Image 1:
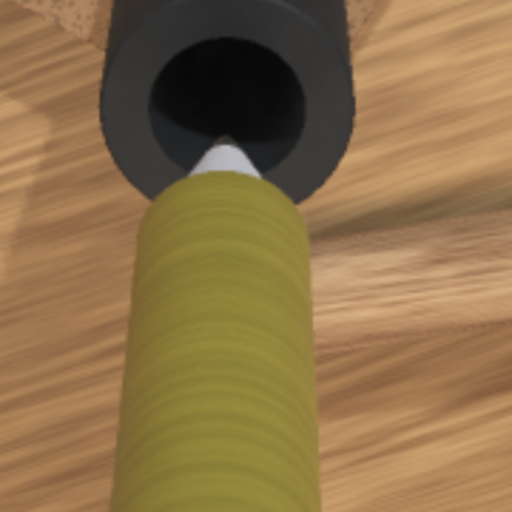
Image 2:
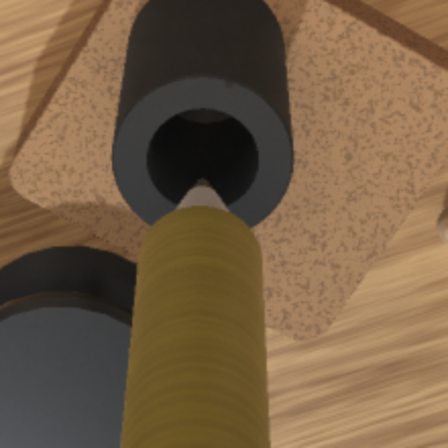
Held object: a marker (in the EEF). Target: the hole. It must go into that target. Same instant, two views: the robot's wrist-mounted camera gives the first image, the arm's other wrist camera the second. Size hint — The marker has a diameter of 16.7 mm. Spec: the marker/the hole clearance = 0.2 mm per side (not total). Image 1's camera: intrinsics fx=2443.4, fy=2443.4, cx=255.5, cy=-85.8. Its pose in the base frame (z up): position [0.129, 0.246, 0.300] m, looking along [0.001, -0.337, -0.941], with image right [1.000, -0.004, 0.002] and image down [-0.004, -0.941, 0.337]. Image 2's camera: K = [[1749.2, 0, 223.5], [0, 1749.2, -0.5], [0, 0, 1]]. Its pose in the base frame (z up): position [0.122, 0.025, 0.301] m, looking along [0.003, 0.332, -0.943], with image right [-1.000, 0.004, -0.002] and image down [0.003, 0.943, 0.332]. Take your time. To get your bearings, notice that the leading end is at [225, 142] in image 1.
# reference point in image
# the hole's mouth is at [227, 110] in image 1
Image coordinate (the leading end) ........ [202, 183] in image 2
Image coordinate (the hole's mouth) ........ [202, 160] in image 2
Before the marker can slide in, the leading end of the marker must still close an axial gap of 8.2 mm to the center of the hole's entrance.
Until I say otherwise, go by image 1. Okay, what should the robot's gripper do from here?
It's lined up and straight, so guide it straight in.
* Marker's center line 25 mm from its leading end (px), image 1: [222, 253]
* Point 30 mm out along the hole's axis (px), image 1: [224, 238]
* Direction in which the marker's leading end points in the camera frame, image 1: [0.00, -0.33, 0.94]
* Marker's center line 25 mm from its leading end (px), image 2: [200, 264]
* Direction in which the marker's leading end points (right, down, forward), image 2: [0.00, -0.33, 0.94]
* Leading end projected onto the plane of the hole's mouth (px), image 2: [203, 160]
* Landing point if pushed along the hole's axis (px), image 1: [226, 110]
